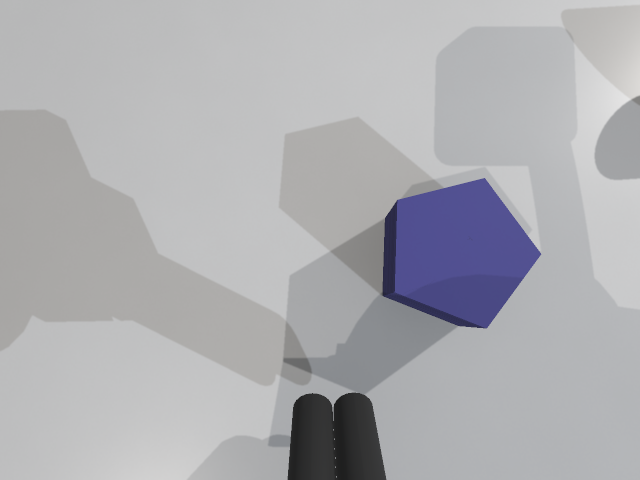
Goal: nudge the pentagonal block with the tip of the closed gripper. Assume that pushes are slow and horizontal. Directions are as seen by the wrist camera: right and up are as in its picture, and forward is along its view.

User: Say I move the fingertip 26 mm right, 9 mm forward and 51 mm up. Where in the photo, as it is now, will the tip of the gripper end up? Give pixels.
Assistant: (416, 235)

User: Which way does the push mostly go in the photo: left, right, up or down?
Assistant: up

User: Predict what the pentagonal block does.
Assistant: It slides, and turns clockwise by about 35° (seen from above).

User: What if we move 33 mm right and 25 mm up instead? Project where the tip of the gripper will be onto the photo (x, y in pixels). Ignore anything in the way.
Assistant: (449, 323)

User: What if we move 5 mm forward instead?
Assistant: (332, 406)
